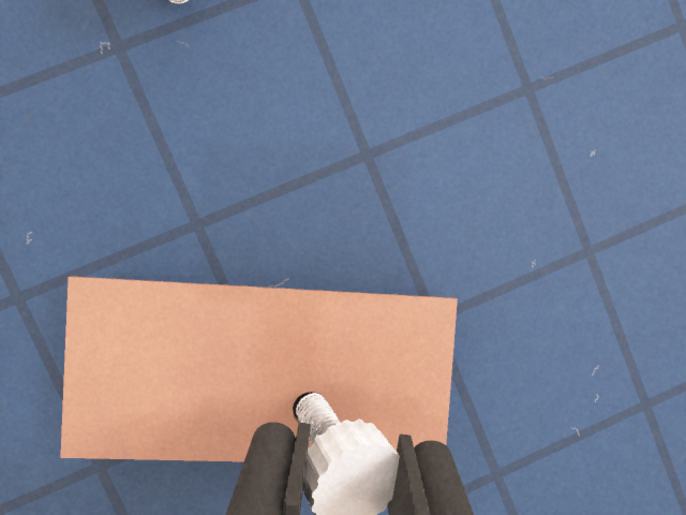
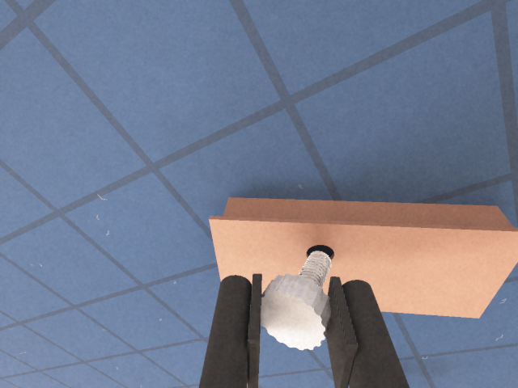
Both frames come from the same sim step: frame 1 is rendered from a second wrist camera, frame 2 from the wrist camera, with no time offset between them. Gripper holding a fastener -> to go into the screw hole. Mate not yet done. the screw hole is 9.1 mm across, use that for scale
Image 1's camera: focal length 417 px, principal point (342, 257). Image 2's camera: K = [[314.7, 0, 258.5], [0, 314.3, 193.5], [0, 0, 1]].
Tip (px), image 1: (310, 406)
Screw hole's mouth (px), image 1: (310, 409)
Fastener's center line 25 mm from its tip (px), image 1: (353, 478)
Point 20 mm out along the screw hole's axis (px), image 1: (311, 449)
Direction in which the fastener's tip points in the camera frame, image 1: [-0.40, -0.24, 0.88]
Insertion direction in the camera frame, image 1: [-0.08, -0.04, 1.00]
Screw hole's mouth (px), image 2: (320, 254)
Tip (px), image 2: (320, 260)
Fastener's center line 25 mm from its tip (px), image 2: (292, 315)
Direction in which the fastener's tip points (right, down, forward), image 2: [0.45, -0.41, 0.80]
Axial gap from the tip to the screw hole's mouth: 0.001 m
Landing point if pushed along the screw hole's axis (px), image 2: (320, 257)
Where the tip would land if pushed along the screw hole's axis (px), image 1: (310, 404)
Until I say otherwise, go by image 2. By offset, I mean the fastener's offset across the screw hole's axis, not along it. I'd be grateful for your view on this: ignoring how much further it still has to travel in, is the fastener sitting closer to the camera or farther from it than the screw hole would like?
farther
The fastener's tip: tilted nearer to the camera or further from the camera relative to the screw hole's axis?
Further
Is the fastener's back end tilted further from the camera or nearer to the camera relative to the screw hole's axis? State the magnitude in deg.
Nearer, 13°
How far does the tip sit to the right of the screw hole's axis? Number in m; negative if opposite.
0.000
